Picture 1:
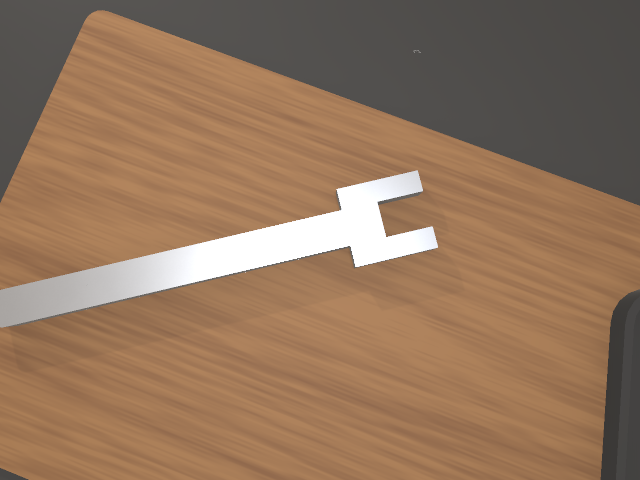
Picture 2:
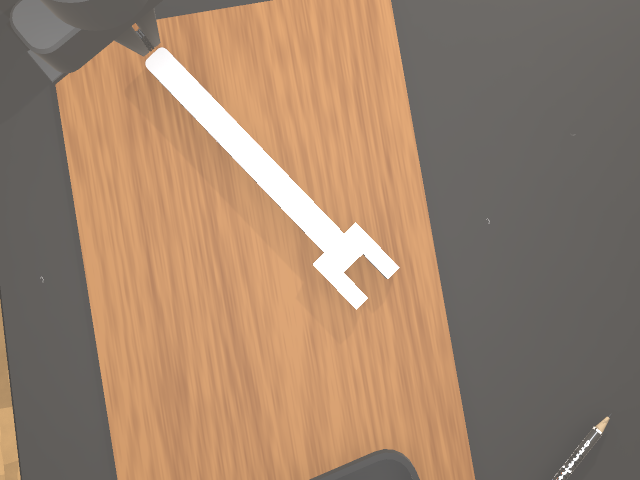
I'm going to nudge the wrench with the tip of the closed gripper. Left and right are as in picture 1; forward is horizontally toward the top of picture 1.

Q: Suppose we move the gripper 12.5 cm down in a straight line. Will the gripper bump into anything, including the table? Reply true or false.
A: false
